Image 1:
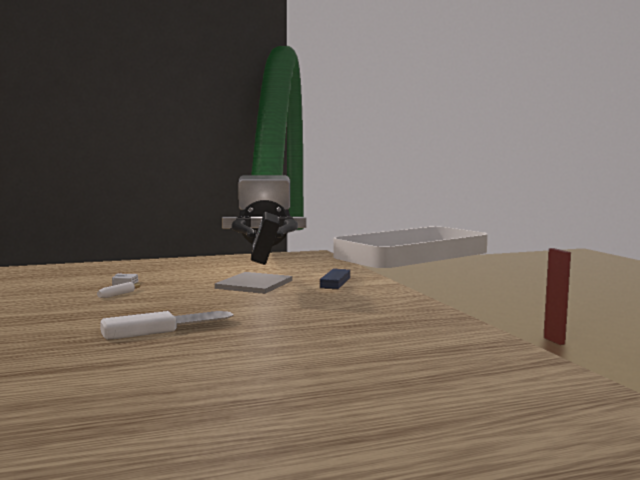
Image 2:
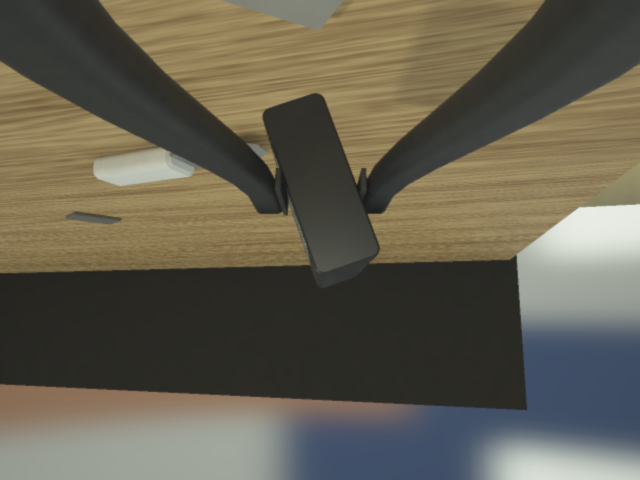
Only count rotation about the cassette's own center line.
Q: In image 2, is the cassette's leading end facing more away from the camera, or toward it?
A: away

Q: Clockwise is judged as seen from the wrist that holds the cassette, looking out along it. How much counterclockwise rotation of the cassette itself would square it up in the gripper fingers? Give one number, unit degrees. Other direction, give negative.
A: -19
